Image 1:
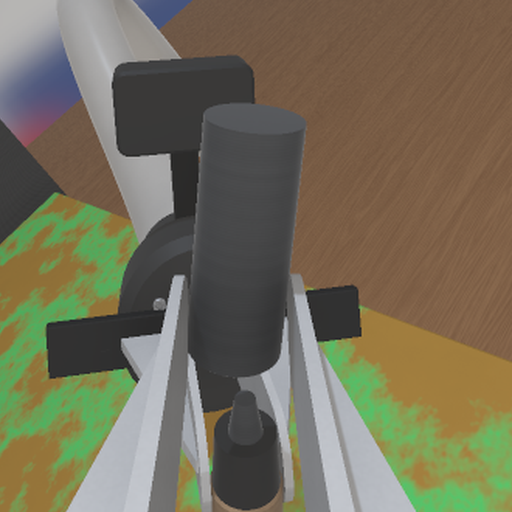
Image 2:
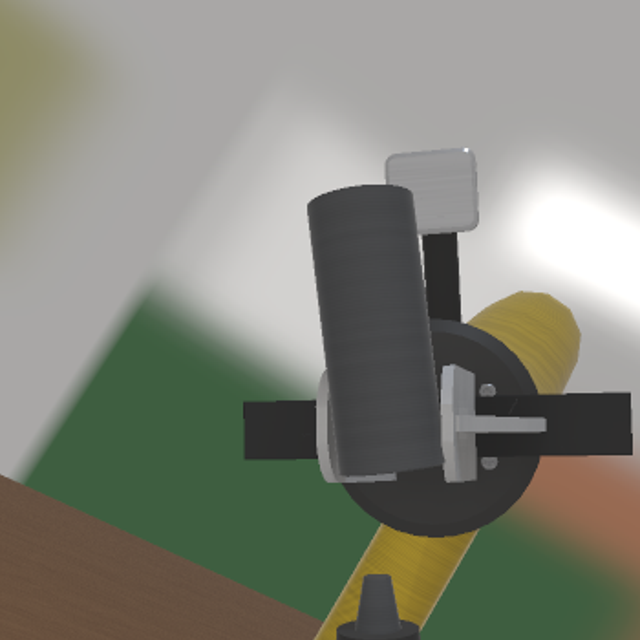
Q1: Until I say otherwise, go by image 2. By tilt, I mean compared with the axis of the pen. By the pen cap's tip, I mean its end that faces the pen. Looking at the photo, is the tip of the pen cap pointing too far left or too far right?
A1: It's pointing too far right.
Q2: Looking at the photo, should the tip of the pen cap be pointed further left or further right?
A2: It should be pointed further left.
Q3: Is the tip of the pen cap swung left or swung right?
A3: It's swung right.
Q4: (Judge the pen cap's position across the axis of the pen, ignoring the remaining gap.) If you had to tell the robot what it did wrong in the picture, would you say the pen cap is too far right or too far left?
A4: I'd say it's too far right.
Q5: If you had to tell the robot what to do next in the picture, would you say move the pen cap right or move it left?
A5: I'd say move it left.
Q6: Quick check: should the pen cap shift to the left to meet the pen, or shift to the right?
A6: It should shift to the left.
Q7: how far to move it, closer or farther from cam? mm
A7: closer, 5.2 mm
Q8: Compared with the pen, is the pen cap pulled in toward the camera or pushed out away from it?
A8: Pushed out
